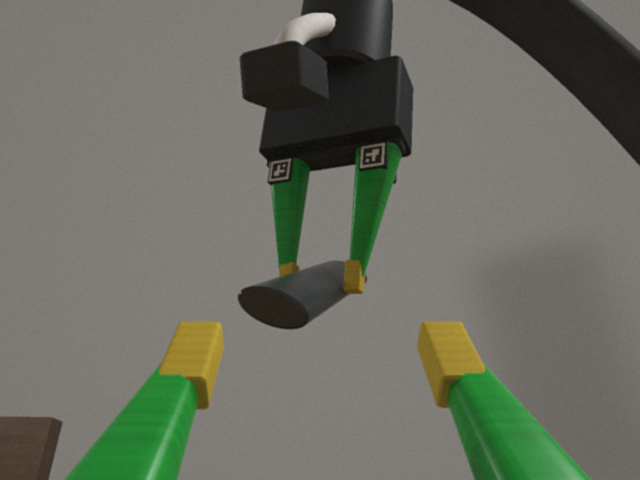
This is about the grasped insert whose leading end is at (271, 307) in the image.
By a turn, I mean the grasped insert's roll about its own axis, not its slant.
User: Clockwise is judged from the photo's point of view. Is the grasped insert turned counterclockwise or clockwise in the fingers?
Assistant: clockwise

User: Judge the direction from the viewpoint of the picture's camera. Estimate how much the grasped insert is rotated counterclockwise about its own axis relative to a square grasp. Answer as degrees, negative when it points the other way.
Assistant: -20

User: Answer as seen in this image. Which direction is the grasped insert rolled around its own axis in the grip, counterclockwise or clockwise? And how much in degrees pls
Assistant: clockwise, 20°

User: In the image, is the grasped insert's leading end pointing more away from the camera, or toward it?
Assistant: toward
